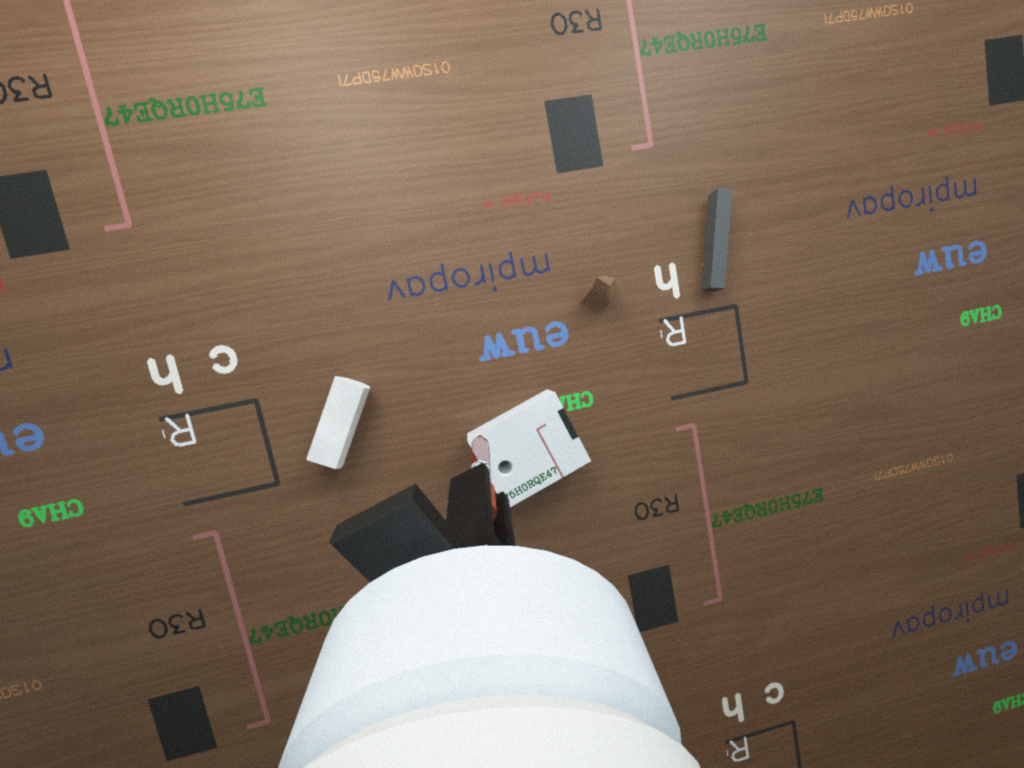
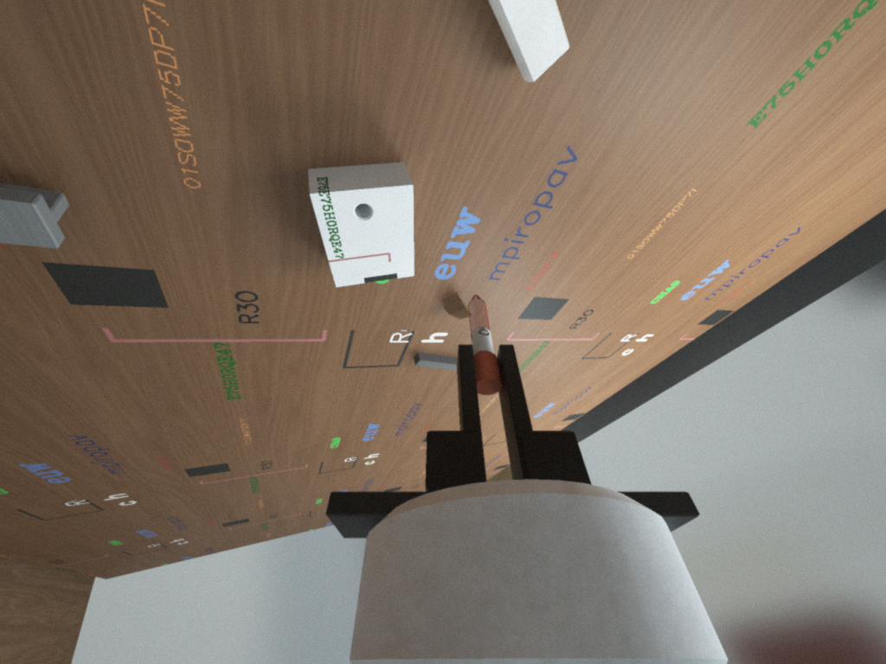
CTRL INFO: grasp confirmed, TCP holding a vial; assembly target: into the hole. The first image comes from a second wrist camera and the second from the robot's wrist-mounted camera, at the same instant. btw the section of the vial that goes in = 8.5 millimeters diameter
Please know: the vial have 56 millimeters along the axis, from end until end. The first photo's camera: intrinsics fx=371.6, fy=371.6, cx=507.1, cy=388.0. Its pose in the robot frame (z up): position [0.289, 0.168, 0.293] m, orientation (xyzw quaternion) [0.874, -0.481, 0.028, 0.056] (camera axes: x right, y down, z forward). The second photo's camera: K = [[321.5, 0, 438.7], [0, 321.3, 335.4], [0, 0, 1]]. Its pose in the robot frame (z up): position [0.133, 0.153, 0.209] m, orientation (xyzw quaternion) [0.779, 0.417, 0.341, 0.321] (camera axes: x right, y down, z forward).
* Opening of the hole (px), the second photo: [363, 212]
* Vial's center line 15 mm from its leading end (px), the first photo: [480, 453]
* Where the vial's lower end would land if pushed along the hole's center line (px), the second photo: [434, 205]
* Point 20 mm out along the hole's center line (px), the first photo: [508, 476]
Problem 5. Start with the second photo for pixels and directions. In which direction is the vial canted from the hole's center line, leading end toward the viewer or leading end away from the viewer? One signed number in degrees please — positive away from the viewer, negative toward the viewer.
13
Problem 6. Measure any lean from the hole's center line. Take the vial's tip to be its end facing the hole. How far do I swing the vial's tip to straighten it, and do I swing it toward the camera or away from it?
13°, toward the camera
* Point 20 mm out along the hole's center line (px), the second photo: [368, 231]
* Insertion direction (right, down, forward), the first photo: [-0.10, -0.07, 0.99]
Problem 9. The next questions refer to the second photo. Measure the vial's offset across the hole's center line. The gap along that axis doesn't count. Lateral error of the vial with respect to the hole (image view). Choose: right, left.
Right
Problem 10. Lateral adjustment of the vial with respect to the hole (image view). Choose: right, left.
Left
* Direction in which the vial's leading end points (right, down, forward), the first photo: [-0.09, -0.38, 0.92]
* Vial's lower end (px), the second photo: [475, 296]
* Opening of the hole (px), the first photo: [505, 467]
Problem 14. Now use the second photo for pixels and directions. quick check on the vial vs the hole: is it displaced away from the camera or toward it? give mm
away from the camera, 12.2 mm
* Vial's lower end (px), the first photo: [479, 436]
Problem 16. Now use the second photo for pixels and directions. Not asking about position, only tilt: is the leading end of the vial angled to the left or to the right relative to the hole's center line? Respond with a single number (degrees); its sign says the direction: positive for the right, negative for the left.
13
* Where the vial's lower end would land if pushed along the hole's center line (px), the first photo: [476, 414]
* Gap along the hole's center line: 80.6 mm
